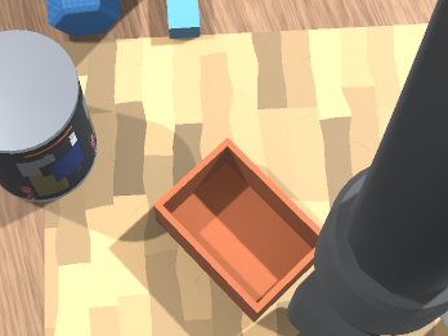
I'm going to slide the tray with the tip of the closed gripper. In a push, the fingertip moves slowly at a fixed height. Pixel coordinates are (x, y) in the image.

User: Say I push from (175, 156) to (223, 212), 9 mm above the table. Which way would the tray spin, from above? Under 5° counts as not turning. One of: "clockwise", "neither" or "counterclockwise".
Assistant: neither
